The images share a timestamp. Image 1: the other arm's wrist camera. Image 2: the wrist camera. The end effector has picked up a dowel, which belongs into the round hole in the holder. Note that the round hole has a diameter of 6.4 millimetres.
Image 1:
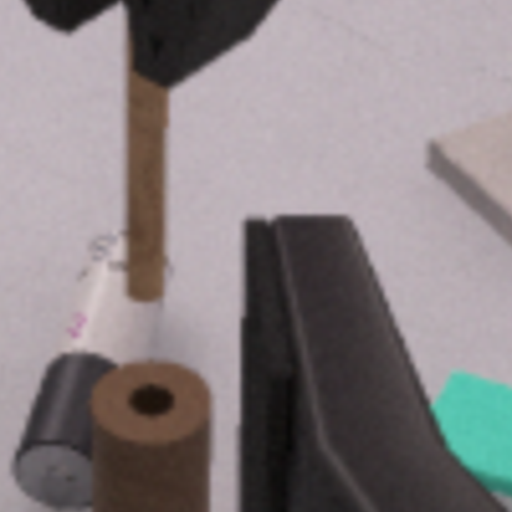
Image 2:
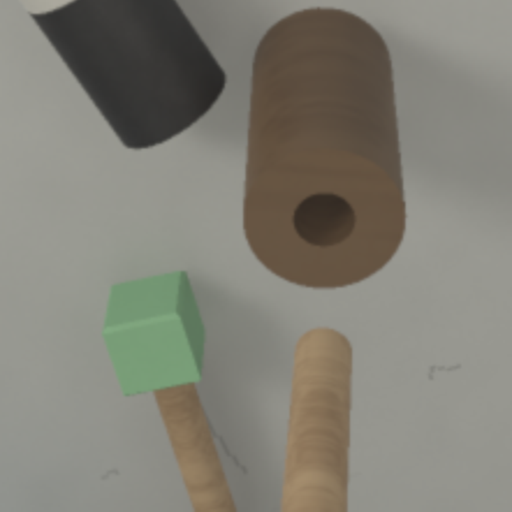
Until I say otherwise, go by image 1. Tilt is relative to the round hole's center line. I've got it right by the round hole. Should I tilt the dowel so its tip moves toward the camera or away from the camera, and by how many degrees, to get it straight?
Tip away from the camera, 4°
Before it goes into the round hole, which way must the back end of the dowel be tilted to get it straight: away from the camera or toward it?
The back end must be tilted 4° toward the camera.
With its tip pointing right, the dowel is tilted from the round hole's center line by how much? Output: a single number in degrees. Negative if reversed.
-1
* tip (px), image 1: (144, 291)
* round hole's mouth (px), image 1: (151, 400)
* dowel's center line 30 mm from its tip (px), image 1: (146, 92)
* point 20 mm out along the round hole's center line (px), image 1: (151, 288)
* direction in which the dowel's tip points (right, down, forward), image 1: [0.02, 0.78, 0.63]
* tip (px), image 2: (323, 352)
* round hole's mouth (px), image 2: (324, 219)
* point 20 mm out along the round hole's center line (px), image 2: (326, 340)
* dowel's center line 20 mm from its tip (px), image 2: (315, 495)
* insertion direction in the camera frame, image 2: [0.01, -0.37, 0.93]
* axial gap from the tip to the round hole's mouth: 20.1 mm
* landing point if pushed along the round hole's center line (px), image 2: (322, 229)
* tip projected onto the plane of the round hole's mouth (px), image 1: (144, 404)
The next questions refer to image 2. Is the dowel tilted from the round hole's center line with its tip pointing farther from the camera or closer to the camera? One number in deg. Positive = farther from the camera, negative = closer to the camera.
4
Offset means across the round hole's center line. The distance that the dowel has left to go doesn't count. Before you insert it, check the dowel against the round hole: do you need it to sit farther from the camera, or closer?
Closer
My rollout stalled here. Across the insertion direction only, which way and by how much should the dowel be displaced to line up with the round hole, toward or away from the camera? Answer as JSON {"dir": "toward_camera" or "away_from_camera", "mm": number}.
{"dir": "toward_camera", "mm": 1.2}
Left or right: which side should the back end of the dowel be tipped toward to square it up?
Right
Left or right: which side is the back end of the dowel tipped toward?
Left
